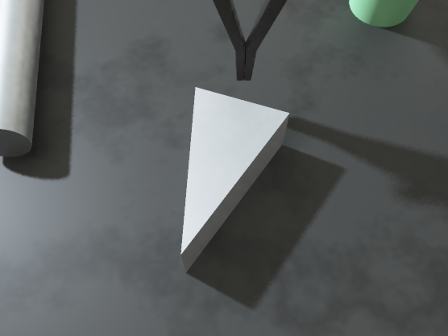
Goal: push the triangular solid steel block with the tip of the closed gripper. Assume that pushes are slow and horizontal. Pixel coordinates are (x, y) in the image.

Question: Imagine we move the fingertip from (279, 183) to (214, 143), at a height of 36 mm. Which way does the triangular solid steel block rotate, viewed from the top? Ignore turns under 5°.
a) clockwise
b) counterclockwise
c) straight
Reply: c
